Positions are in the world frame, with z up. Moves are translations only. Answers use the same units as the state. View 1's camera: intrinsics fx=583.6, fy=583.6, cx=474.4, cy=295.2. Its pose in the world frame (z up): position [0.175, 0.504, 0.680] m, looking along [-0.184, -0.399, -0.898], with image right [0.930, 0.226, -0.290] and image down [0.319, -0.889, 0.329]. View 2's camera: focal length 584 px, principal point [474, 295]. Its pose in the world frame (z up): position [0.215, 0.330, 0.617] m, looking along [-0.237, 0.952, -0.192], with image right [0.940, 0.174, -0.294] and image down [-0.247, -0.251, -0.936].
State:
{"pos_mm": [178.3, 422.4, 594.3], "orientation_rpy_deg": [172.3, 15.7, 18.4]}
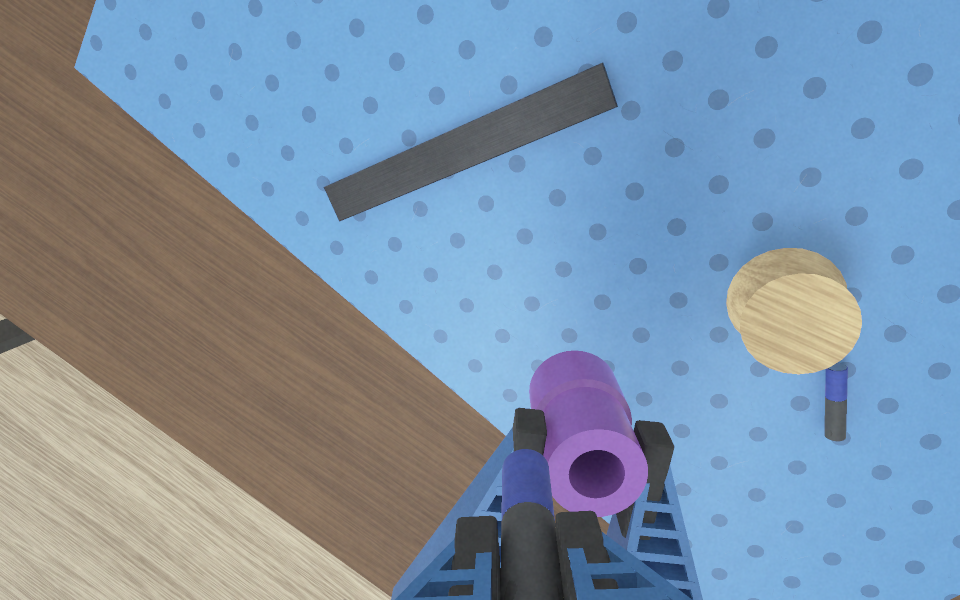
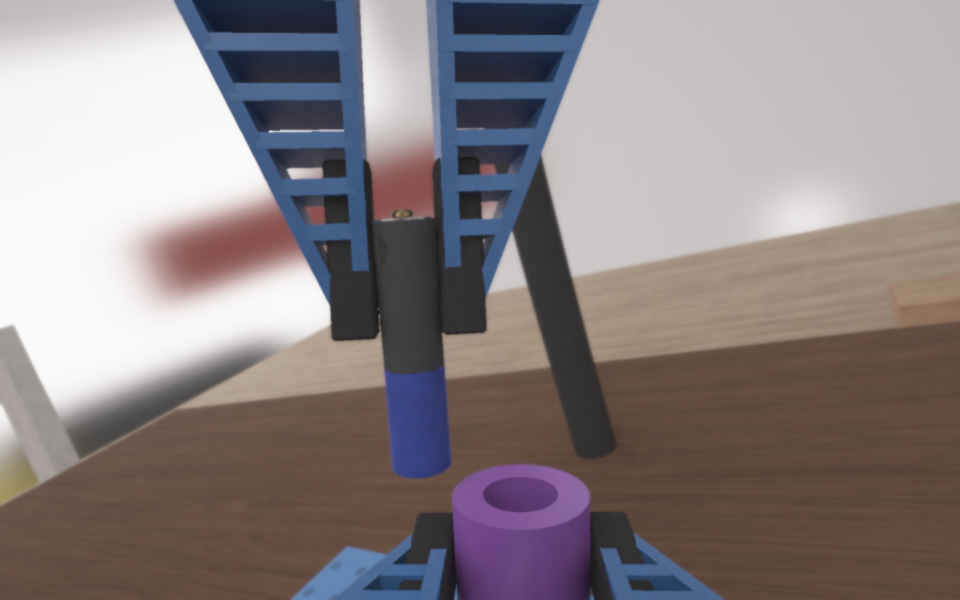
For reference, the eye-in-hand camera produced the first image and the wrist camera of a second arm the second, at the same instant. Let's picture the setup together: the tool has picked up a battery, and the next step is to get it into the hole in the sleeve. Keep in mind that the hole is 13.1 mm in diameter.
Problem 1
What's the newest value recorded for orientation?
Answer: [172.3, 15.7, 18.4]
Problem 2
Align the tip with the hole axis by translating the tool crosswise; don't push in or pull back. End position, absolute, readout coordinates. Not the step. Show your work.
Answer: Now at [178.3, 422.4, 594.3]
Move by [16.9, -0.1, -4.2]
x: 178.3 + 16.9 = 195.2
y: 422.4 - 0.1 = 422.3
z: 594.3 - 4.2 = 590.1
=> [195.2, 422.3, 590.1]
